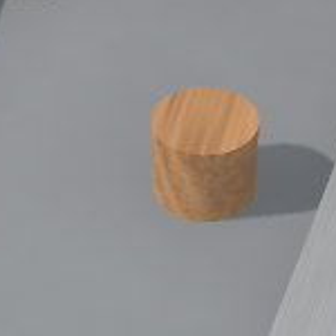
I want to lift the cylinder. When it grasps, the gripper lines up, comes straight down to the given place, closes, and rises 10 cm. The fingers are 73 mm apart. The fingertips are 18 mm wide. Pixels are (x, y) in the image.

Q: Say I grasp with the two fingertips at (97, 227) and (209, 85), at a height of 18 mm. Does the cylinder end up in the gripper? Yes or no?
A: Yes
